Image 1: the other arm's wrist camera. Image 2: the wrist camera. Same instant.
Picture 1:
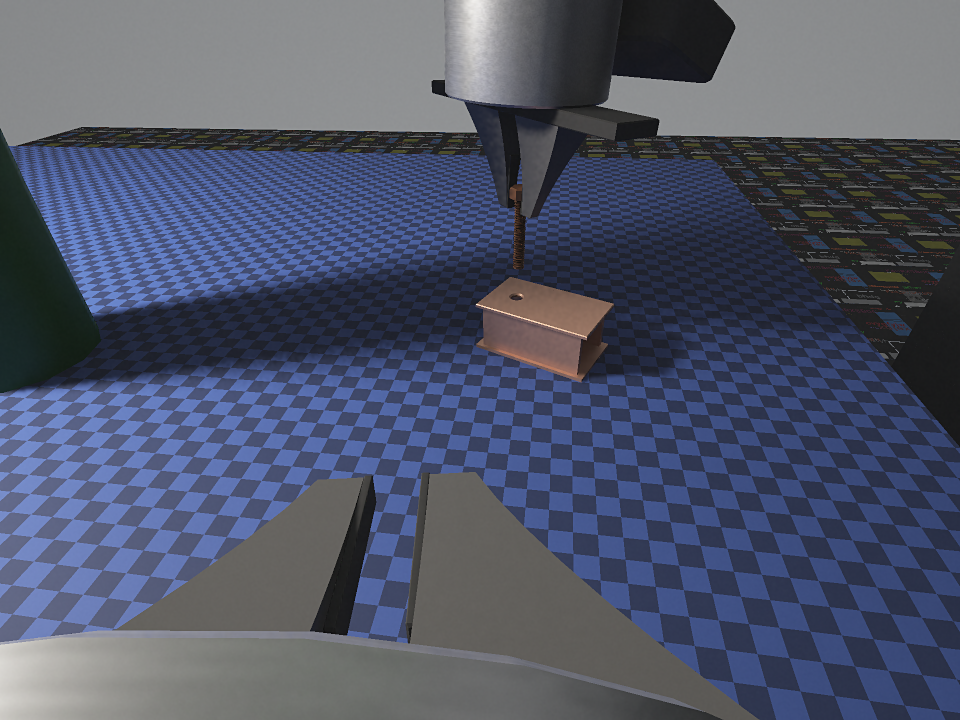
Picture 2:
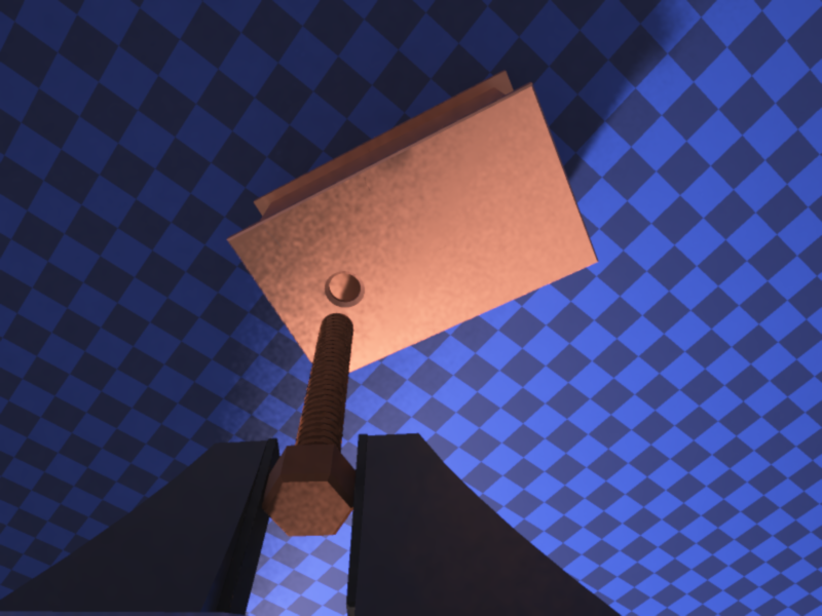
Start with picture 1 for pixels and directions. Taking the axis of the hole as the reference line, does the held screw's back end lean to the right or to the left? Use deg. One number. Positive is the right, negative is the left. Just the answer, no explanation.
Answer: 0
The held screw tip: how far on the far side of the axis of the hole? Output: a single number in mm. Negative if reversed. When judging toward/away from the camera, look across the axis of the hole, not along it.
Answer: 0.6
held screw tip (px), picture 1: (518, 267)
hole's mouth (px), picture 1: (516, 296)
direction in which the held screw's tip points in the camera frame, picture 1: [0.01, 0.81, 0.58]
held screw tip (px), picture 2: (337, 326)
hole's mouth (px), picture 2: (344, 289)
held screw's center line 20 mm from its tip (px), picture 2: (326, 392)
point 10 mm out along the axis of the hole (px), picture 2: (341, 312)
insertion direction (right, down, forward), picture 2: [-0.04, -0.45, 0.89]
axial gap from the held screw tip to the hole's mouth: 17.2 mm
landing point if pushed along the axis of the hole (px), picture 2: (343, 286)
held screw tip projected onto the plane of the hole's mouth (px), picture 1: (517, 296)
